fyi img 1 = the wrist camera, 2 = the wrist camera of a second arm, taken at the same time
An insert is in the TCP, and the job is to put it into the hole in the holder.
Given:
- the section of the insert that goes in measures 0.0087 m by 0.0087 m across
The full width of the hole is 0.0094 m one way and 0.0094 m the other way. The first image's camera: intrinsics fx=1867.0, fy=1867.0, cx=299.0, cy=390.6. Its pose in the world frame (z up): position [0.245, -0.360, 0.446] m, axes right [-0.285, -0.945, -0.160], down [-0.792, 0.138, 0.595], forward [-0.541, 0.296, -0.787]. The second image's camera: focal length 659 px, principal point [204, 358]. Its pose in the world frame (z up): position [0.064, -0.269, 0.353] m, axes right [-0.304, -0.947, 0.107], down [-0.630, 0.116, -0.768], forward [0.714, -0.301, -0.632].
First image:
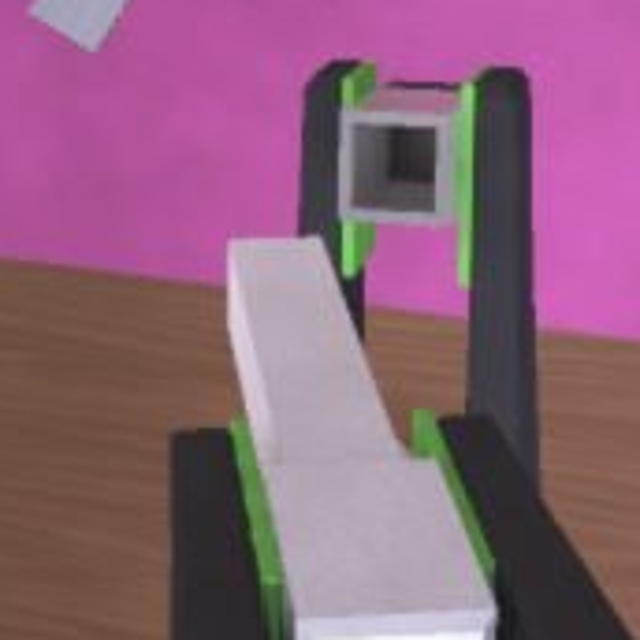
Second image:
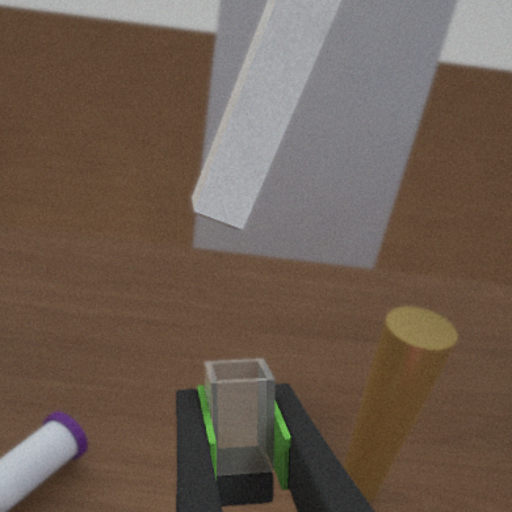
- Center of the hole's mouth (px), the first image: [393, 168]
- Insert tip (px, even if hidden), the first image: [273, 279]
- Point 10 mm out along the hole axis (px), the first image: [372, 184]
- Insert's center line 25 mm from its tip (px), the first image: [305, 391]
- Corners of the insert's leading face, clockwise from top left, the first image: [232, 242], [314, 239], [313, 315], [233, 318]
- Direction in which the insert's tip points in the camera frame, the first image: [-0.12, -0.43, 0.90]
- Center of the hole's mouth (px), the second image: [238, 370]
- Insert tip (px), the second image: [215, 215]
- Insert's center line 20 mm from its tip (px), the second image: [263, 99]
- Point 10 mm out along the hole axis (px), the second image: [238, 321]
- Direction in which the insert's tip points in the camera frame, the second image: [-0.37, 0.83, 0.42]
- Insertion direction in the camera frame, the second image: [0.02, 0.94, 0.34]
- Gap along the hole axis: 30.6 mm
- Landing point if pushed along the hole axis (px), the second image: [218, 382]
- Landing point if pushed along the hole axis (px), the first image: [350, 218]
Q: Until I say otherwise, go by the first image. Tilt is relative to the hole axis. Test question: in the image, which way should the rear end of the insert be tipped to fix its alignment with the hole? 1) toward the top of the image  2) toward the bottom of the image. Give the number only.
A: 1
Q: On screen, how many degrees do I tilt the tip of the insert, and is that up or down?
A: 9°, down
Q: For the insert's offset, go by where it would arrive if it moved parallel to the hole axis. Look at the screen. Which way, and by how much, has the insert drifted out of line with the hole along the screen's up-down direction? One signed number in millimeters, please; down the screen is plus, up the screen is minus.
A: +5.8 mm
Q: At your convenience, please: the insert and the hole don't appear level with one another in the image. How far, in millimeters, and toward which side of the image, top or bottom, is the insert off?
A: Toward the bottom, 5.8 mm
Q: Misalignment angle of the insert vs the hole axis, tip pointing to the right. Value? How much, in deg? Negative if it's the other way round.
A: -22
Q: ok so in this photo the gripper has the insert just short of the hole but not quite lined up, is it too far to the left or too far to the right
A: too far to the left
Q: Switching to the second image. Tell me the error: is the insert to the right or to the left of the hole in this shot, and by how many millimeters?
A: To the left, 3.9 millimeters
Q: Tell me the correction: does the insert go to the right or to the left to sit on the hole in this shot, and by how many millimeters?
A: To the right, 3.9 millimeters
